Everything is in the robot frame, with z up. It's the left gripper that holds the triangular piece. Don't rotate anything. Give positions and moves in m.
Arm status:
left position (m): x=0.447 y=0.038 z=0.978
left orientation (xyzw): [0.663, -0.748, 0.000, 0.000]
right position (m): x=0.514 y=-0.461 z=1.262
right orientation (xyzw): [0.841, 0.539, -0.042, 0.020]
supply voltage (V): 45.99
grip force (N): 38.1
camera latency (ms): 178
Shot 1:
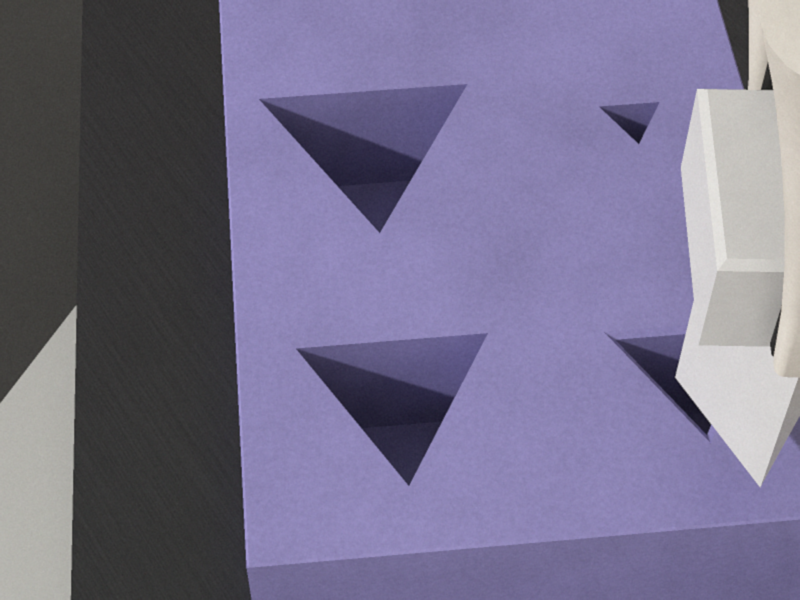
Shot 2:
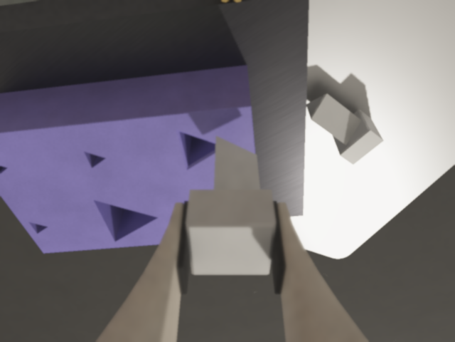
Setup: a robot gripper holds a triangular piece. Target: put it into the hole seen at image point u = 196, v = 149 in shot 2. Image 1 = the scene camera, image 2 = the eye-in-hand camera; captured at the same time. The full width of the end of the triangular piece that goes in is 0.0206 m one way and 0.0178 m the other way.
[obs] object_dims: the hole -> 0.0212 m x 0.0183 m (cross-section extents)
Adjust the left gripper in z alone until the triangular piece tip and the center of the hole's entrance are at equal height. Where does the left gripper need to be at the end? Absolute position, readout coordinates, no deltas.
x=0.447 y=0.038 z=0.968
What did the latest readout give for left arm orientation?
[0.663, -0.748, 0.000, 0.000]
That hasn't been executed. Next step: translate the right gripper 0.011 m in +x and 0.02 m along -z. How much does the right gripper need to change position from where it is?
x=0.011 y=0.000 z=-0.020
